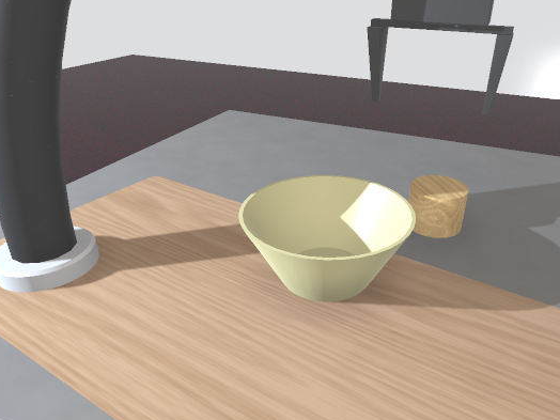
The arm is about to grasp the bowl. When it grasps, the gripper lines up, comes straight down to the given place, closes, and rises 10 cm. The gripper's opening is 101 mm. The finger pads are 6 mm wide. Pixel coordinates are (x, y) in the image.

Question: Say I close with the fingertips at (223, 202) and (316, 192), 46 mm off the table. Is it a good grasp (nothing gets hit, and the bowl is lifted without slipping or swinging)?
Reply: No
